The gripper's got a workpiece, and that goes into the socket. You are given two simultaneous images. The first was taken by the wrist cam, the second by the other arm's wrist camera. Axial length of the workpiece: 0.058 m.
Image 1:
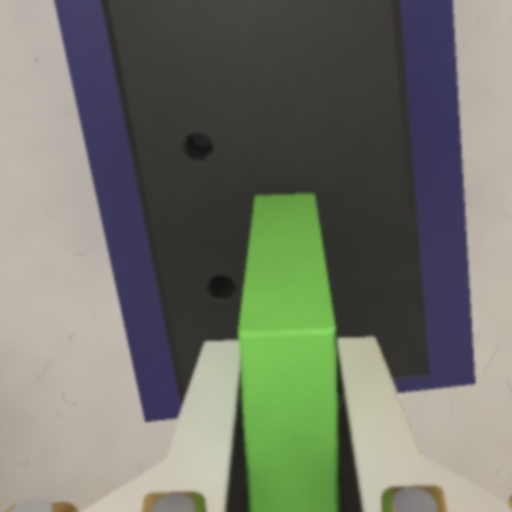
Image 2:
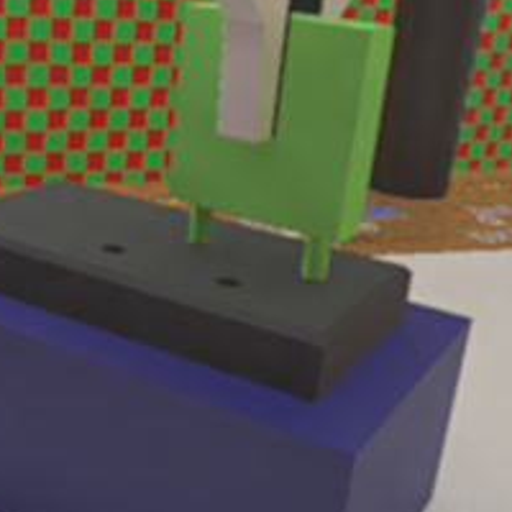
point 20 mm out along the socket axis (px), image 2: [177, 183]
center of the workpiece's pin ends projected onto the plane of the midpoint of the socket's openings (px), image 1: [288, 274]
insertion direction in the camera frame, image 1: [-0.01, -0.24, 0.97]
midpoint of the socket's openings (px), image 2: [169, 264]
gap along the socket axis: 1.1 mm
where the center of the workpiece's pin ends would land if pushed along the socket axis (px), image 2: [253, 264]
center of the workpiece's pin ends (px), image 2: [254, 260]
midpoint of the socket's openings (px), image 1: [210, 220]

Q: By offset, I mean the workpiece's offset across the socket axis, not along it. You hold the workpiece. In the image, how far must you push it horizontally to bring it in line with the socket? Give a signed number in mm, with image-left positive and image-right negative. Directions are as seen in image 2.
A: +19.9 mm

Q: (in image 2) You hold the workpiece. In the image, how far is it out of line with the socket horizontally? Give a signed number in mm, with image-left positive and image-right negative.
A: -19.9 mm
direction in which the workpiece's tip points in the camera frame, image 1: [-0.01, -0.24, 0.97]
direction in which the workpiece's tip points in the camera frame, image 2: [-0.07, 0.93, 0.36]
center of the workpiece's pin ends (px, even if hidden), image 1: [288, 277]
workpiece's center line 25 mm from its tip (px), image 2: [266, 159]

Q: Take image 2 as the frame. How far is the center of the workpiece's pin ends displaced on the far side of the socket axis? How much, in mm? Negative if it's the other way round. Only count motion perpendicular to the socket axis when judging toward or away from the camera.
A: +6.7
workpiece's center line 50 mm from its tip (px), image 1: [292, 451]

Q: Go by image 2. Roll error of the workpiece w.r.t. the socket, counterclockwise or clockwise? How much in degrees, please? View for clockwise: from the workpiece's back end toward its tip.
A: clockwise, 5°

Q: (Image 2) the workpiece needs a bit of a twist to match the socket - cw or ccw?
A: ccw
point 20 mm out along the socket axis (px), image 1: [197, 262]
